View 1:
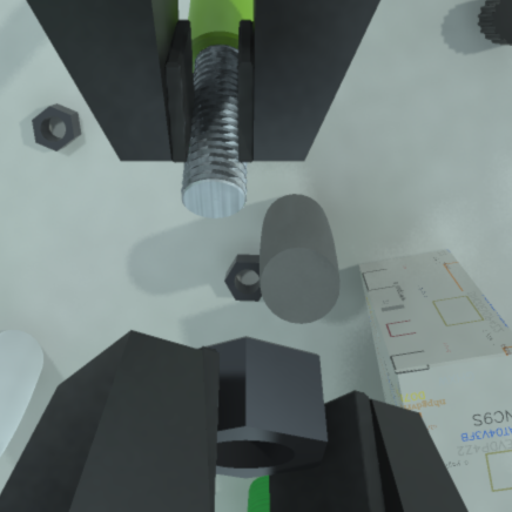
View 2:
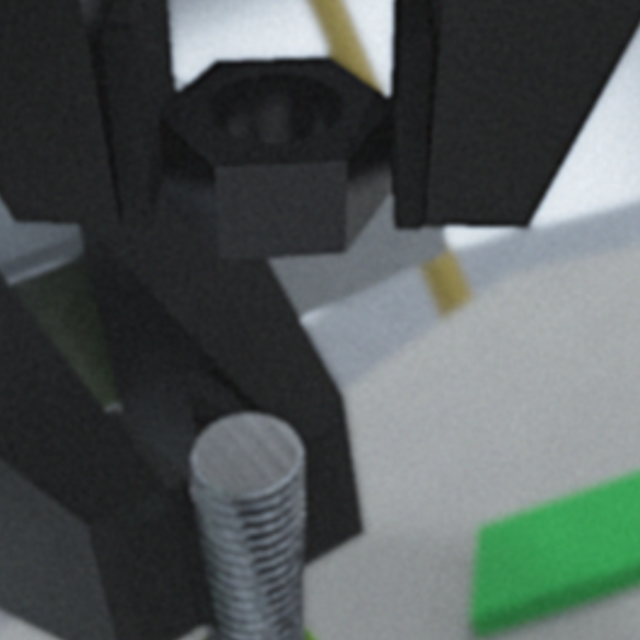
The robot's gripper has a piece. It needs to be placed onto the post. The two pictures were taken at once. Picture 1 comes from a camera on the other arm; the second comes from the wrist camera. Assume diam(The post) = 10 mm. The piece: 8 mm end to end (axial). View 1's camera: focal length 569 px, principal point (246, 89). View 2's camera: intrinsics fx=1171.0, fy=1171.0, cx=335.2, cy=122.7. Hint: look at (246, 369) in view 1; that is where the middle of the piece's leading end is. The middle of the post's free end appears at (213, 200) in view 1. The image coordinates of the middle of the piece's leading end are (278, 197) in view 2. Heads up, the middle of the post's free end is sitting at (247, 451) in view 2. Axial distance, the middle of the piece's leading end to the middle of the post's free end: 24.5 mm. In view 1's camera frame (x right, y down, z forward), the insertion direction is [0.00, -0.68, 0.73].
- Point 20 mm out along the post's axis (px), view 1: (206, 336)
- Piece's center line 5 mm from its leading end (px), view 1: (245, 417)
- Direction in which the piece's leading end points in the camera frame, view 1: [0.00, -0.68, 0.73]
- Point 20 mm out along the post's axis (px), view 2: (238, 273)
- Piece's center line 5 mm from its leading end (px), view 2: (277, 145)
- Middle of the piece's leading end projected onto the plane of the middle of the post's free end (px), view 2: (283, 418)
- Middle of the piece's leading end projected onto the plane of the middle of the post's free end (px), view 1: (246, 194)
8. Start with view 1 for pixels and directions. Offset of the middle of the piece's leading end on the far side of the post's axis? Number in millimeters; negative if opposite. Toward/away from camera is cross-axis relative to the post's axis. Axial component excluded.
-2
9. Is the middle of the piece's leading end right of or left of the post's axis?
Right
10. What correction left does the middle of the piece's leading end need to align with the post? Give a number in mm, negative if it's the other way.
5
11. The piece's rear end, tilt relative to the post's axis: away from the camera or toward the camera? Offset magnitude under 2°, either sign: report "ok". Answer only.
ok
